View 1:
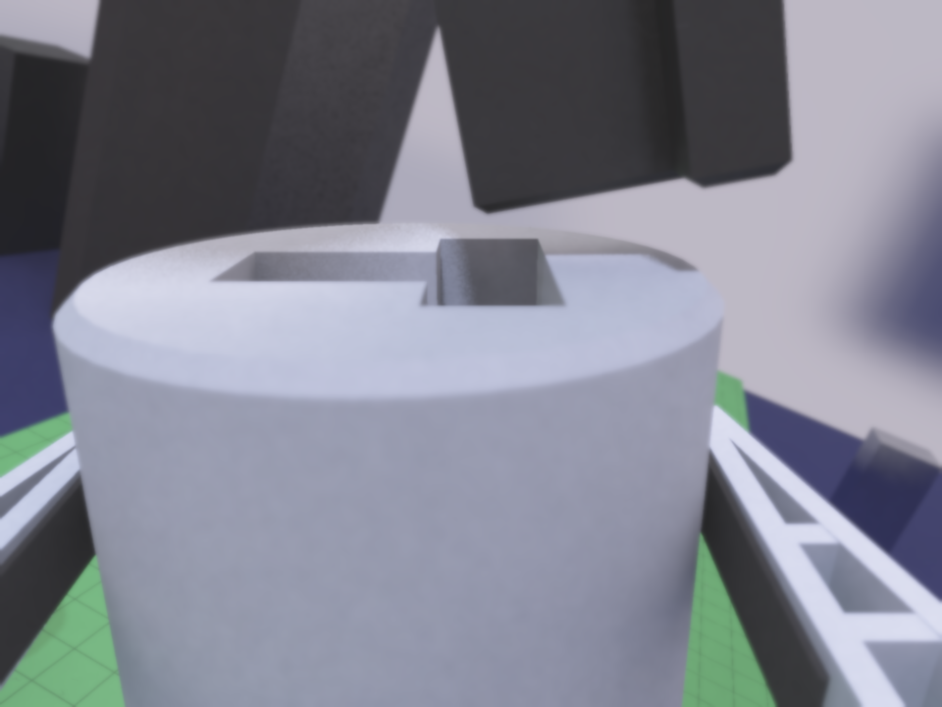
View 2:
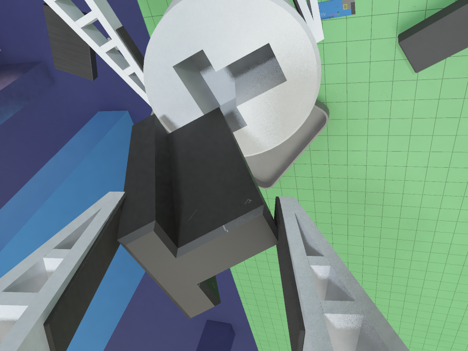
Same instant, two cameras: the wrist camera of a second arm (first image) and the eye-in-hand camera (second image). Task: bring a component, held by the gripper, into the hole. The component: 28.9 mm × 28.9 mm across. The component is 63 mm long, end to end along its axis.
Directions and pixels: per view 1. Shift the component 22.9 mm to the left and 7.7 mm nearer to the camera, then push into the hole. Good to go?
No. Swing the component's back end 11° to the right, pivoting on its tip. Twist it 4° anticlockwise, as seen from its back end. Then make that move, and slide it straight in.
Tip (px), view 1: (610, 185)
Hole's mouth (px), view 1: (391, 265)
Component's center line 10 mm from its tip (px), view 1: (597, 89)
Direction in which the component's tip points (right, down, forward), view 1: [0.19, 0.93, 0.31]
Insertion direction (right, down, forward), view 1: [0.00, 0.95, 0.31]
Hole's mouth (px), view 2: (236, 84)
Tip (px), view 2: (190, 138)
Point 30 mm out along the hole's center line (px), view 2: (239, 123)
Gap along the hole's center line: 7.3 mm
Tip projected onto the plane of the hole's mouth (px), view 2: (191, 128)
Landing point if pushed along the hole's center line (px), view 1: (606, 252)
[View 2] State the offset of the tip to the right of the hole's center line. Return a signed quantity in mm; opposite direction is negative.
-15.4
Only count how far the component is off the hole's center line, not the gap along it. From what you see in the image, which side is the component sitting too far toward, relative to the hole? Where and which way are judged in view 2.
The left
